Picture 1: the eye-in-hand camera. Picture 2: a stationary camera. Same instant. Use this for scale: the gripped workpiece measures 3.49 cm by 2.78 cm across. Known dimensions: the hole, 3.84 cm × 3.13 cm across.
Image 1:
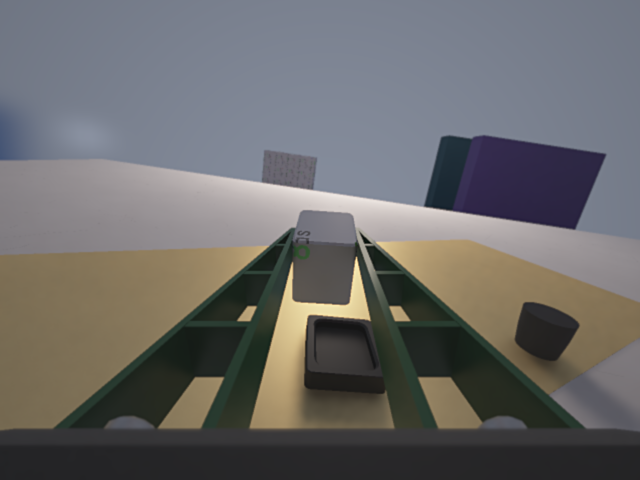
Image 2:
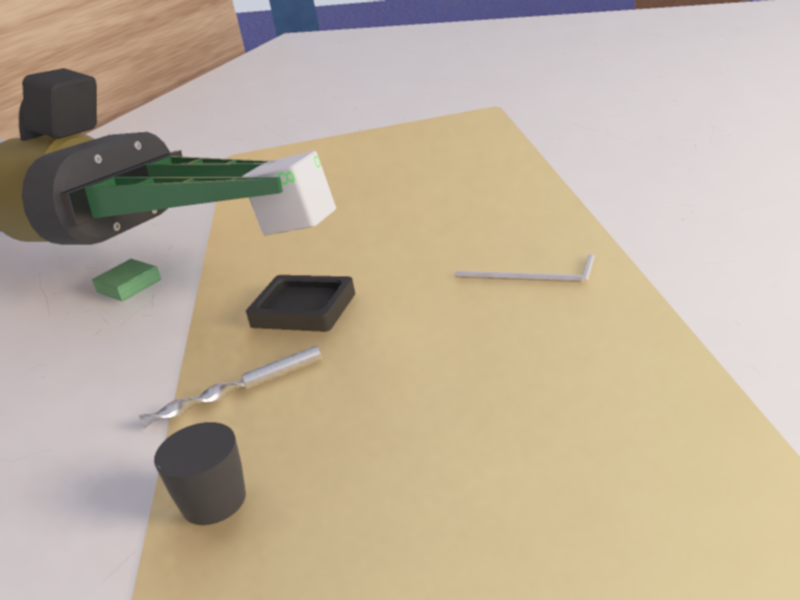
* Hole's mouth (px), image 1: (343, 341)
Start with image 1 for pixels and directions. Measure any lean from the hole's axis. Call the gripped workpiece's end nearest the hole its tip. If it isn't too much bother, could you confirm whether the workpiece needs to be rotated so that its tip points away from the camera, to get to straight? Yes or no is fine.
No
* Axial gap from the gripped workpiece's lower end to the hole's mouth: 34.7 mm
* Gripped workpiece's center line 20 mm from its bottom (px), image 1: (324, 249)
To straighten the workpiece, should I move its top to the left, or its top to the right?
Top to the right
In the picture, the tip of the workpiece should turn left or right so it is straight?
left
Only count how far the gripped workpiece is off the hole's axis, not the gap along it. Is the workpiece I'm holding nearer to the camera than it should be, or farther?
It's nearer than it should be.
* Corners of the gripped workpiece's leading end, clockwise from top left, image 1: (300, 263), (345, 266), (348, 305), (293, 302)
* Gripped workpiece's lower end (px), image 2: (300, 222)
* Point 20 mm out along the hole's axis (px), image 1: (349, 310)
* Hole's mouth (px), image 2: (299, 293)
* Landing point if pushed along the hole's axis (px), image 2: (313, 278)
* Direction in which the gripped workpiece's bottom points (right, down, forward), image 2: [0.30, 0.89, 0.36]
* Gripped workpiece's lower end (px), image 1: (322, 282)
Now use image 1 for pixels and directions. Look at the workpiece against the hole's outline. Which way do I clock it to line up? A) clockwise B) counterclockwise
B
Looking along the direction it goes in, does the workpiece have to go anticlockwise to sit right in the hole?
Yes
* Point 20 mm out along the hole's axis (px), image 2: (291, 261)
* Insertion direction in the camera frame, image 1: [-0.14, 0.95, 0.28]
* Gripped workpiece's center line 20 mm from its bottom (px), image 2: (287, 188)
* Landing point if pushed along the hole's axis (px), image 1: (313, 338)
